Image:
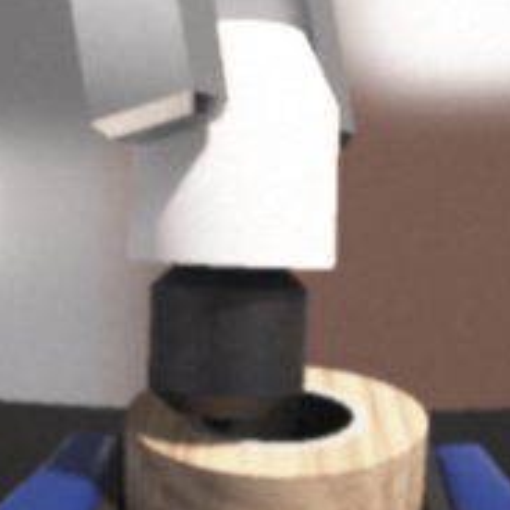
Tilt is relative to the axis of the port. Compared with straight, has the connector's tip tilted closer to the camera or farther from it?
Closer to the camera.
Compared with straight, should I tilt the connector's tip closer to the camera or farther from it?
Farther from the camera.
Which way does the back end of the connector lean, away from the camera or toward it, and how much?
Away from the camera, 14 degrees.
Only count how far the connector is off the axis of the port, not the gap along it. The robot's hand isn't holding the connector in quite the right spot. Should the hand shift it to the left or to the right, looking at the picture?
It should shift it to the right.
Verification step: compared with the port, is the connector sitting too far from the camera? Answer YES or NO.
NO
